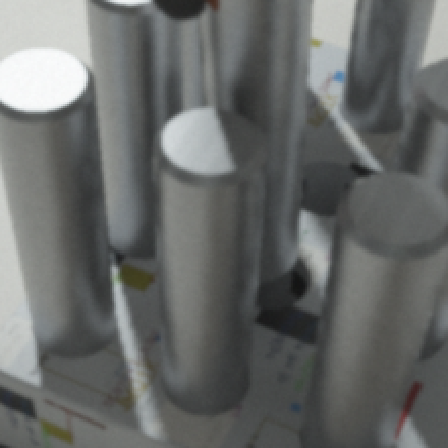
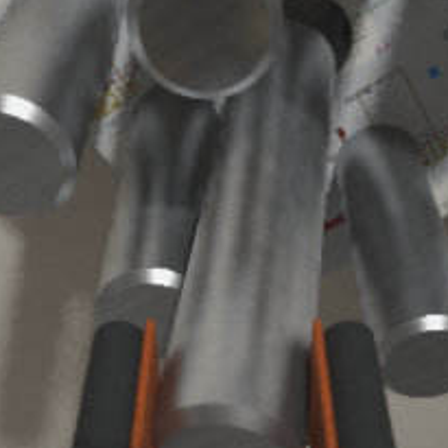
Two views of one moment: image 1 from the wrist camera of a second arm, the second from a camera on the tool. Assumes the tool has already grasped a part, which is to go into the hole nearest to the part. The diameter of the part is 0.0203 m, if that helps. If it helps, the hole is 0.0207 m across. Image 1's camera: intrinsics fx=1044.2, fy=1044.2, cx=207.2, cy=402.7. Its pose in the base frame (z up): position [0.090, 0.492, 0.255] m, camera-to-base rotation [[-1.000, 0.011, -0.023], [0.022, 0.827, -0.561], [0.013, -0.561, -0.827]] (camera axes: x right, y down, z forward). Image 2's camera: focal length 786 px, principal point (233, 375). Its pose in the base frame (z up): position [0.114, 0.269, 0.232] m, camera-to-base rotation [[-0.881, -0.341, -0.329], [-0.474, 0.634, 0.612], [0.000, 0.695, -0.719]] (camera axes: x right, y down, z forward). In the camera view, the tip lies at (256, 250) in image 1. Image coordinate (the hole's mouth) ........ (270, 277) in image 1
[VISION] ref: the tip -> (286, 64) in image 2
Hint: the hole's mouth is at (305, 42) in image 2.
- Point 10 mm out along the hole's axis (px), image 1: (272, 249)

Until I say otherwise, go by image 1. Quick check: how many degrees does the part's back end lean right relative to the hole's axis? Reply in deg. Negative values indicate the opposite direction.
-3

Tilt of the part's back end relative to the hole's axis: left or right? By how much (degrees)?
3 degrees left

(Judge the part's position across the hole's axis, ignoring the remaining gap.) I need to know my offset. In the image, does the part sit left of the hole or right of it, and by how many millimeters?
Left of it, 3.9 mm

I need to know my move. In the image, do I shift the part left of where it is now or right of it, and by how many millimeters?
Right of it, 3.9 mm
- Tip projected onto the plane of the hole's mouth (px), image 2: (283, 41)
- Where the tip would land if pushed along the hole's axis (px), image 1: (253, 284)
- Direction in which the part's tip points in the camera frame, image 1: [0.05, 0.44, 0.90]
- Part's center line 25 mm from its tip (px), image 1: (255, 184)
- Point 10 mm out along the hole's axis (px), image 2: (308, 60)

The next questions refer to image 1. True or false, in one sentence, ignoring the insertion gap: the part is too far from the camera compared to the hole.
False, it is not too far from the camera.

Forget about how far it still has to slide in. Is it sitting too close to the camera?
Yes

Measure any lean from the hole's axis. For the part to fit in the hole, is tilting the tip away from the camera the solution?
No

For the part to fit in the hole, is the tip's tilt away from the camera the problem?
Yes
